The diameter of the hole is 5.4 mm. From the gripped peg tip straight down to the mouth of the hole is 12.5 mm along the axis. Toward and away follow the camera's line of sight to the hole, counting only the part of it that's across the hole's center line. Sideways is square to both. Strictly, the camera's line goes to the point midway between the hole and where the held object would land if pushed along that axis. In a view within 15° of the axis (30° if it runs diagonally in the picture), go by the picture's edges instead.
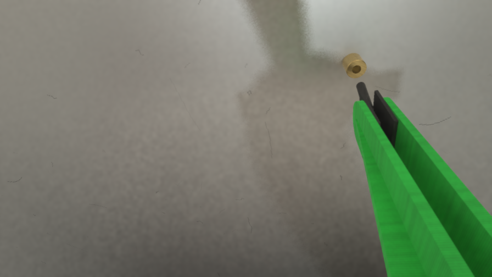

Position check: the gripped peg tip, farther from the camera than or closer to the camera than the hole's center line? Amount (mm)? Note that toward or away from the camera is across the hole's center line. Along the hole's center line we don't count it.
Farther, 4 mm
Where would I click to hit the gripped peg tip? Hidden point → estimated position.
(360, 85)
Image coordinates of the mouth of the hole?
(356, 69)
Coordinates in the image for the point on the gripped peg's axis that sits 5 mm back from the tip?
(361, 89)
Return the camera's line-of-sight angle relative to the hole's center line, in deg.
28 degrees
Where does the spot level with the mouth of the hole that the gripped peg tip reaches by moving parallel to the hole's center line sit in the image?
(355, 76)
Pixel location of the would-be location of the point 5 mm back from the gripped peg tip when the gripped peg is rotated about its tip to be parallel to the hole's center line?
(362, 89)
